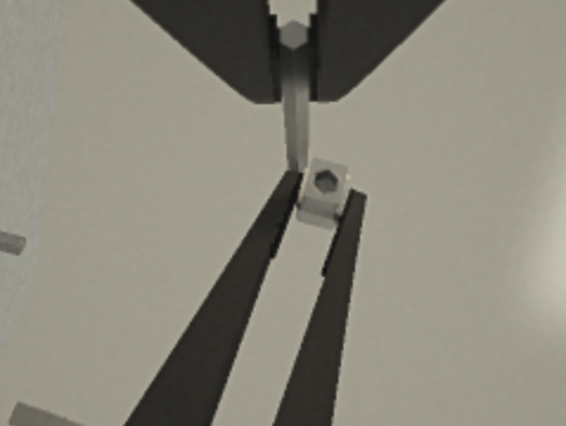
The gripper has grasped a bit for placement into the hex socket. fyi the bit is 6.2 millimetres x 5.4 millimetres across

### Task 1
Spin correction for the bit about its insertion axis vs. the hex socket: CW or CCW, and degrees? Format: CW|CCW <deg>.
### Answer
CW 17
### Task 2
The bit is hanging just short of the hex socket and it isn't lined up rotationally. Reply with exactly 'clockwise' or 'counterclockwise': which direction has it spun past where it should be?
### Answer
counterclockwise
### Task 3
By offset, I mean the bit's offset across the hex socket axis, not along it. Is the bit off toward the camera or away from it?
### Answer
away
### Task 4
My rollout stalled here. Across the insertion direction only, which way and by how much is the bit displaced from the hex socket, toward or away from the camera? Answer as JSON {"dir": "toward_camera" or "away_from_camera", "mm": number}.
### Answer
{"dir": "away_from_camera", "mm": 4.0}
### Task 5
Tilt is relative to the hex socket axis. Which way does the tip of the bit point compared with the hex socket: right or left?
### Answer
Right
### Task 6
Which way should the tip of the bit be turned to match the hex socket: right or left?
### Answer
Left
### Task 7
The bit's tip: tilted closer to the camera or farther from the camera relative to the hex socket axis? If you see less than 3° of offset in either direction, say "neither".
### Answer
neither
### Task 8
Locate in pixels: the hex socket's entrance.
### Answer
[325, 180]
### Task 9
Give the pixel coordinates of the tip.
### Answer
[297, 161]
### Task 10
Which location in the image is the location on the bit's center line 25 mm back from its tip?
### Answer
[296, 128]
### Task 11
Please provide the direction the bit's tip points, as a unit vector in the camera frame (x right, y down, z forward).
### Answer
[-0.01, 0.22, 0.98]
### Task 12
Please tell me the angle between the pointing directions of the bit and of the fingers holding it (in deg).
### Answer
1
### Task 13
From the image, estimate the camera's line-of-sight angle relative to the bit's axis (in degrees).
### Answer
18
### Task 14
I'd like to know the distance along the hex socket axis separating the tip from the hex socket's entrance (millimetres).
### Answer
0.2
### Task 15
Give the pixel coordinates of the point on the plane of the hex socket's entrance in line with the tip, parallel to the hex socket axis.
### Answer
[297, 162]
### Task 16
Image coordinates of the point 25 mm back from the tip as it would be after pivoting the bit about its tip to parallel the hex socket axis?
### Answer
[300, 126]
